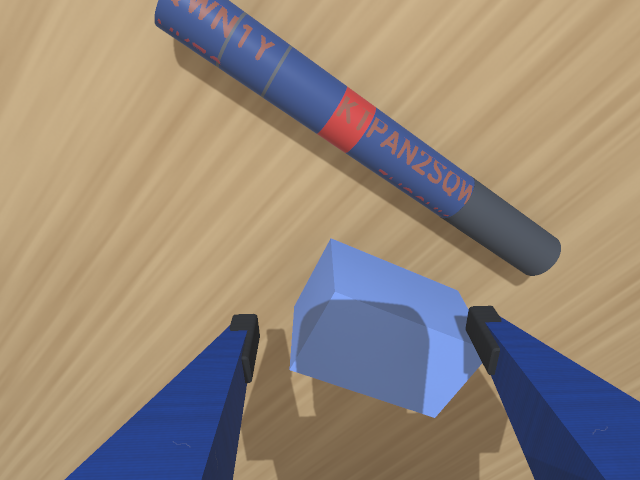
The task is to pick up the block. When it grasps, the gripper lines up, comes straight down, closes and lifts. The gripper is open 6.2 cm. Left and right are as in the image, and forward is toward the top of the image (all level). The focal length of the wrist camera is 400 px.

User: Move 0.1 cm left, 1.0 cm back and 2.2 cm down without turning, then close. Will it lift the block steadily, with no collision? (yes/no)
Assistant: no
